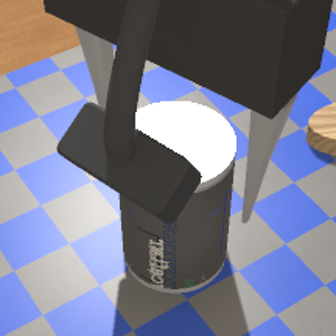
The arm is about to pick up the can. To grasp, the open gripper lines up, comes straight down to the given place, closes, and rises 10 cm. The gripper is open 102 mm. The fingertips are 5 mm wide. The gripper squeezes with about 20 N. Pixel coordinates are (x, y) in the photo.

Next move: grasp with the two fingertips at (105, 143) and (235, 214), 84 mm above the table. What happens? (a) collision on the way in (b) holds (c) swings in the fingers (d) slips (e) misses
b
